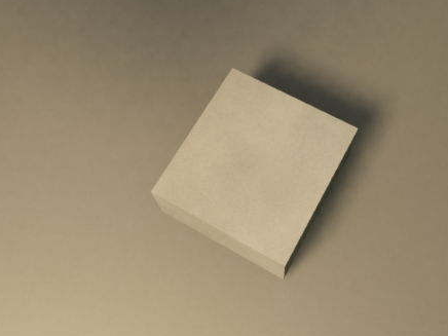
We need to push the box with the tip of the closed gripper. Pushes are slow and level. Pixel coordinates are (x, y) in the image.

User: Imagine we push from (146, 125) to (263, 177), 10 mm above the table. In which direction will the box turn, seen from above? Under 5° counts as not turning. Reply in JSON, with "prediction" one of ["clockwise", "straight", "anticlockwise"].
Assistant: {"prediction": "straight"}
